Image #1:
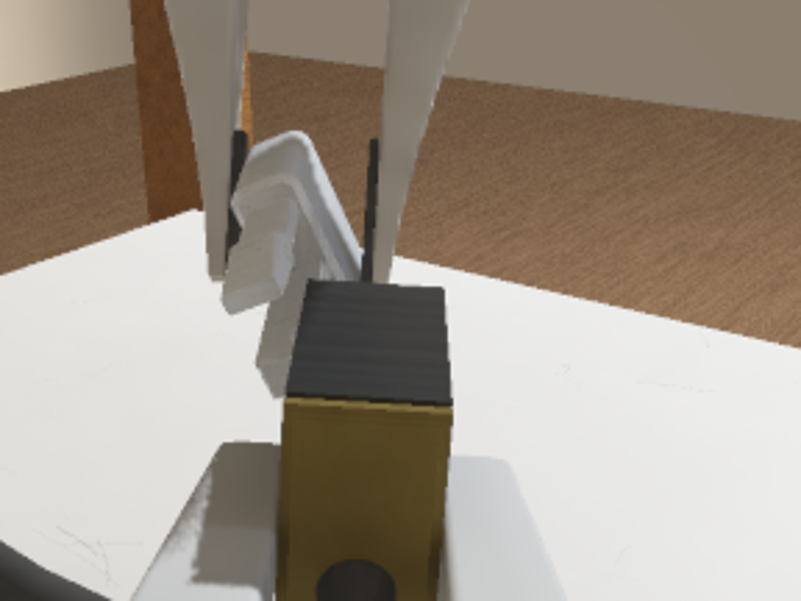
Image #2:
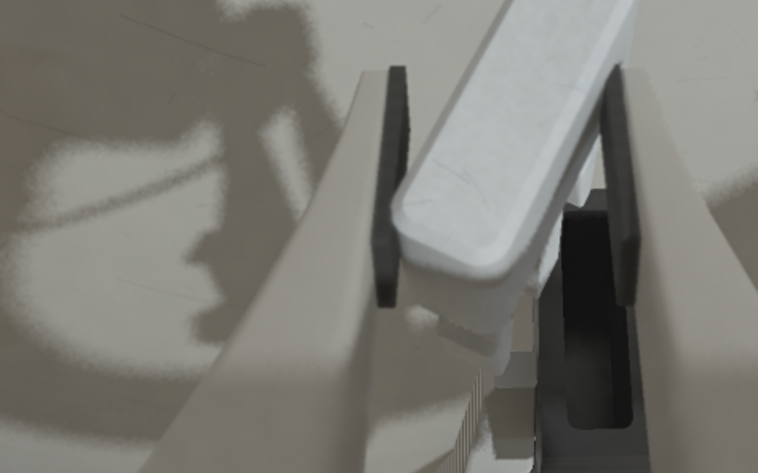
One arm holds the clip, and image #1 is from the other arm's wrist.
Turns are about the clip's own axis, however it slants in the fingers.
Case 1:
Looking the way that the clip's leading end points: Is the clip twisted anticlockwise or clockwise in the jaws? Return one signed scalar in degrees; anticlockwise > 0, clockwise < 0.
-26
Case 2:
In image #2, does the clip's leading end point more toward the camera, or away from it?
away
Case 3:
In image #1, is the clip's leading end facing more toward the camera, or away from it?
toward
